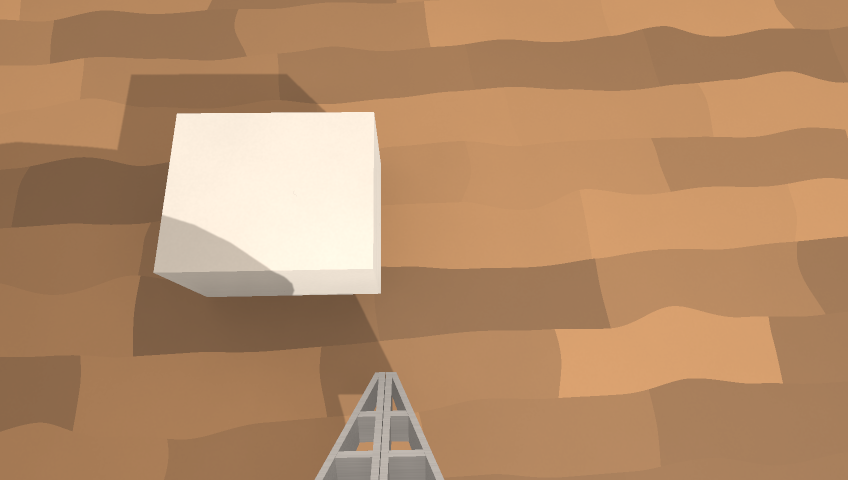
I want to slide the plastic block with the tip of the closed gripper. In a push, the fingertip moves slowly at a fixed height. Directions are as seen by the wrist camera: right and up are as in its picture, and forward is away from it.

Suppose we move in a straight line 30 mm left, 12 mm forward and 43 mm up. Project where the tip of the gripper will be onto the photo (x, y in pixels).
(289, 229)

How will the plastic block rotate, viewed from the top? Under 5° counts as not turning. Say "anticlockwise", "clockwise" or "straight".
straight
